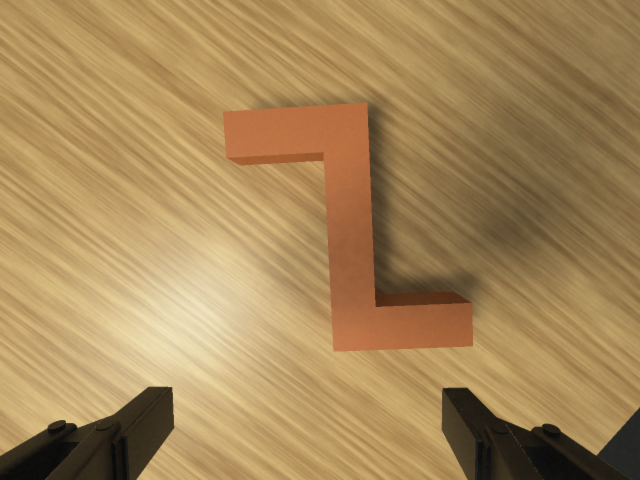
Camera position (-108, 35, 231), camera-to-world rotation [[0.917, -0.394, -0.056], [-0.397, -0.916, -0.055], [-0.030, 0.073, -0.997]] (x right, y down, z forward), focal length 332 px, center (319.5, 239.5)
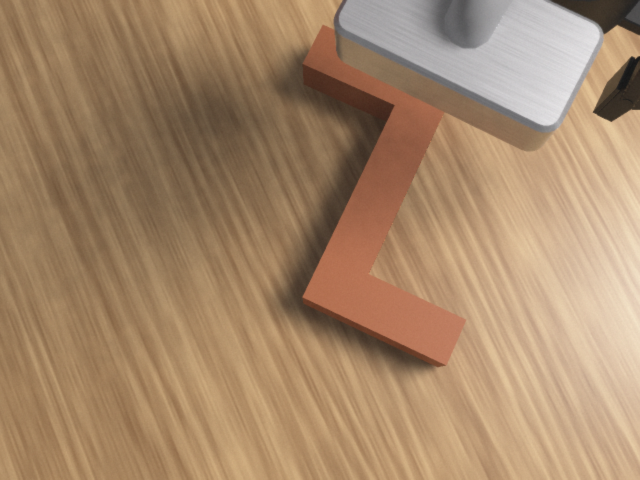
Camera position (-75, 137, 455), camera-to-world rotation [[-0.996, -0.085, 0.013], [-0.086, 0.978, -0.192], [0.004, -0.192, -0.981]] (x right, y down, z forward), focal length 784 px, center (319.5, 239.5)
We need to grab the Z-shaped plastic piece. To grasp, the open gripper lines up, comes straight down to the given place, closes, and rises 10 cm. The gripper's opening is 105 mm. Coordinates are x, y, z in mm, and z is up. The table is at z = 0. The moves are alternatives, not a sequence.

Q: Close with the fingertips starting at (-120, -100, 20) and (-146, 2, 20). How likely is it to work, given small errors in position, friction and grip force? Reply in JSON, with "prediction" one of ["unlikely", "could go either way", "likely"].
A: {"prediction": "unlikely"}

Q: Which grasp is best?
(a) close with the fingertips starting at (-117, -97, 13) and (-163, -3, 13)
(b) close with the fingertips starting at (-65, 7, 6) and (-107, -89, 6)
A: (b)

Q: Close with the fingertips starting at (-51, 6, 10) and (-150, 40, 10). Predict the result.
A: It's held firmly, and lifts cleanly.

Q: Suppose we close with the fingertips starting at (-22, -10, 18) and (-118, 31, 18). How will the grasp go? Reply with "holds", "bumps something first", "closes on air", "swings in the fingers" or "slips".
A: holds

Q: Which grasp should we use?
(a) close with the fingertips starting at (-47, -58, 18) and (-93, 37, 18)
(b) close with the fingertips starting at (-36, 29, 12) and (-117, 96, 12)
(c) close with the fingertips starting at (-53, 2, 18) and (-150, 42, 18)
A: (c)

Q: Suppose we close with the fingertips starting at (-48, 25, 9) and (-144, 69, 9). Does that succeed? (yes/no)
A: yes

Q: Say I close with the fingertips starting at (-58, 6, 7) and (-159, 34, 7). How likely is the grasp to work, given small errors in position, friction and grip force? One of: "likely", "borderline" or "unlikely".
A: likely
